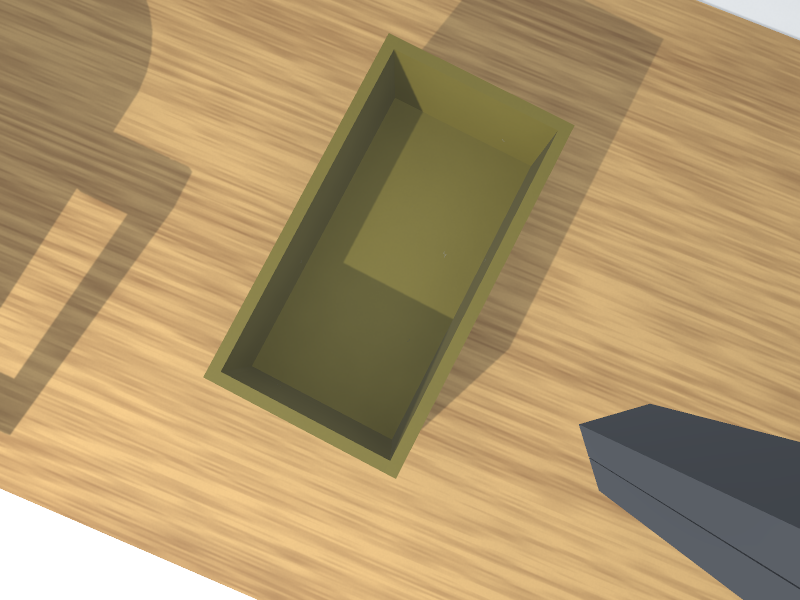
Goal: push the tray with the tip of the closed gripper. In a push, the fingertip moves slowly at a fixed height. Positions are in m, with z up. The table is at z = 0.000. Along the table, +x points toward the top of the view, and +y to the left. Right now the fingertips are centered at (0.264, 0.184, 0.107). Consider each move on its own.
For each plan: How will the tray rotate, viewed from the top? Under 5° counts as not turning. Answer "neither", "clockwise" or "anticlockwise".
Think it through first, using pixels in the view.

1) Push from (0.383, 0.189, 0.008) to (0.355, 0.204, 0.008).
Center of mass: (393, 260)
Path: (491, 73) to (452, 146)
The line of the push goes through the center of mass.
That leaves almost no lever to turn it.
Answer: neither

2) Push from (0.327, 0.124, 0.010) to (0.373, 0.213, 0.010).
Center of mass: (393, 260)
Path: (670, 217) to (429, 97)
Looking along the push, its line passes 0.061 m right of the center of mass.
Pushing on the right turns it counterclockwise.
Answer: anticlockwise
